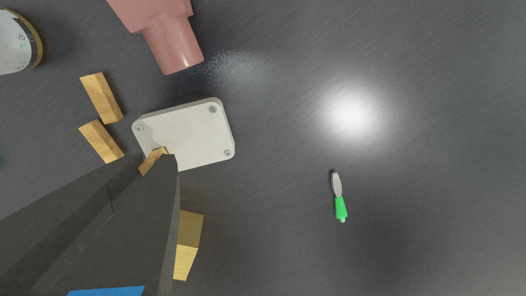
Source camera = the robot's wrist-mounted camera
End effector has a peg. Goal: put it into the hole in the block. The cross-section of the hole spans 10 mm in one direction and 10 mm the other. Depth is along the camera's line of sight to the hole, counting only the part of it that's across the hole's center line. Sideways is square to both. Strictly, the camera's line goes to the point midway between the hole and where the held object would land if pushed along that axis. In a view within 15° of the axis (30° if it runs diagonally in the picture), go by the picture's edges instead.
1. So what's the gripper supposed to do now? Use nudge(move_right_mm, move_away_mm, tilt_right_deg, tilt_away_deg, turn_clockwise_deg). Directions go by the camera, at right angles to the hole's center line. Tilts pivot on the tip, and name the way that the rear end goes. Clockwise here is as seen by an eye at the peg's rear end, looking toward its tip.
nudge(0.1, 0.1, 1, 11, 7)

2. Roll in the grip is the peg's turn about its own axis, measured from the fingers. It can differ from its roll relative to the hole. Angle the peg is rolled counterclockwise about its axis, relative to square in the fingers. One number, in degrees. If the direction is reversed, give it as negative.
23

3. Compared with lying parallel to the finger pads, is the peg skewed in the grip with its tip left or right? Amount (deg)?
Can't tell exactly from this view: somewhere between 28° left and 3° right. A closer look or another angle would help.
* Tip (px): (160, 155)
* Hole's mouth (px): (161, 154)
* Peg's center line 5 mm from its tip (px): (159, 157)
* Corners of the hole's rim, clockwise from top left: (151, 149), (165, 146), (170, 158), (157, 161)
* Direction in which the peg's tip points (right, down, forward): [-0.20, -0.28, 0.94]
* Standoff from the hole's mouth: 0.0018 m
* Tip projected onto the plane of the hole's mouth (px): (161, 153)
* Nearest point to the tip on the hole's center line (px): (160, 155)
